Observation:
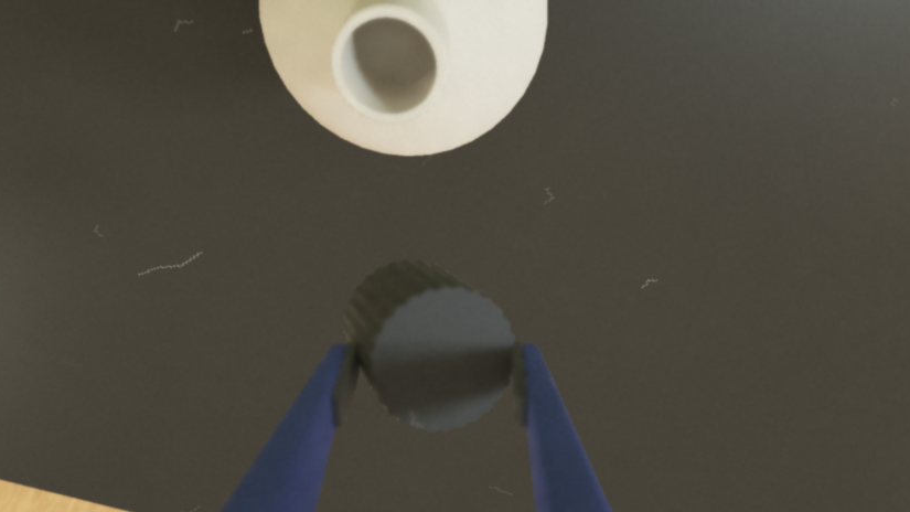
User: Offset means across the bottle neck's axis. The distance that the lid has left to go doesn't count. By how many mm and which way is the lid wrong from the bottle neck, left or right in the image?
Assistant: 10.4 mm right
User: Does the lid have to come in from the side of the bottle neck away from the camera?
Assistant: Yes
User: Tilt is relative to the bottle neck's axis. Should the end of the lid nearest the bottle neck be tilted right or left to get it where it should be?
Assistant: right
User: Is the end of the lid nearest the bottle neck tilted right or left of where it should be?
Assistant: left
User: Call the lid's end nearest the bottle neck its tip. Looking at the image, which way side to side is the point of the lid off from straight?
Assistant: Left
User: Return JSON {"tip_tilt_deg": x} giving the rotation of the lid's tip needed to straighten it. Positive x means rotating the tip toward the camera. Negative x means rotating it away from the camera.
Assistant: {"tip_tilt_deg": 23}
